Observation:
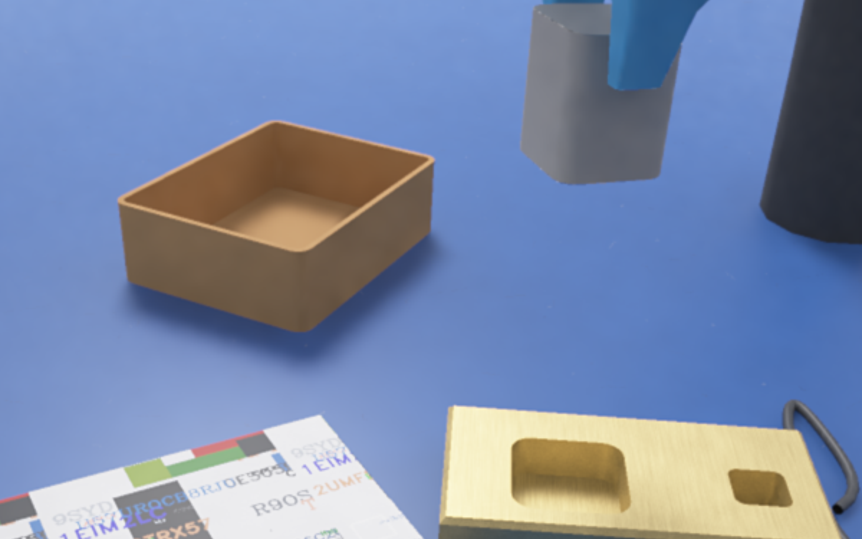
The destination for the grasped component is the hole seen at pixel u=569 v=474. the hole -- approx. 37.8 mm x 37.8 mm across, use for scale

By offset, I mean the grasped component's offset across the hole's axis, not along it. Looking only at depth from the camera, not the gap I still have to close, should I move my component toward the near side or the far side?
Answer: Toward the near side.
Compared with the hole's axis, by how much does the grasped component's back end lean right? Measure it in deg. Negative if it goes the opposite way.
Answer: 0
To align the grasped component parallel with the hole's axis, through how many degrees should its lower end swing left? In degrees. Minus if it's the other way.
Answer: 0
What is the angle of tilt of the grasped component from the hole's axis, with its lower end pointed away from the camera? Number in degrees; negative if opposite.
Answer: -1
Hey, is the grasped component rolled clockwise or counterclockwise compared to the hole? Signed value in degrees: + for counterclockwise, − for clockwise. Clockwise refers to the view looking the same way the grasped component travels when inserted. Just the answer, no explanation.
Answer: 22
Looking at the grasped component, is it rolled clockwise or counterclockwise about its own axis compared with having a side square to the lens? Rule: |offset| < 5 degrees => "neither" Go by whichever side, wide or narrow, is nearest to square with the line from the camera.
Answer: counterclockwise
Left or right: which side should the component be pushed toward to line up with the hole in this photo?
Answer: right
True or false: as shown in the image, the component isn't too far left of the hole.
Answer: False
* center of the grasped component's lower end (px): x=588, y=161
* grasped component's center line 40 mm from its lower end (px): x=606, y=28
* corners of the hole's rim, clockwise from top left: x=510, y=436, x=622, y=444, x=633, y=515, x=510, y=507
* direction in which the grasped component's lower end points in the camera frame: [-0.07, 0.84, 0.54]
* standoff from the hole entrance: 88.5 mm
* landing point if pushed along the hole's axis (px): x=556, y=400
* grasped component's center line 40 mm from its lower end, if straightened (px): x=606, y=29
